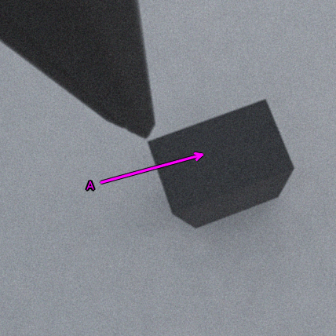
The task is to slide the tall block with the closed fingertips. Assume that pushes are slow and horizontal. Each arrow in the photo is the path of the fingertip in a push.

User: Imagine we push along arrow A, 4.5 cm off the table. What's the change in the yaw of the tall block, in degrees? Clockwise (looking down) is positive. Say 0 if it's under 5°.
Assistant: 17
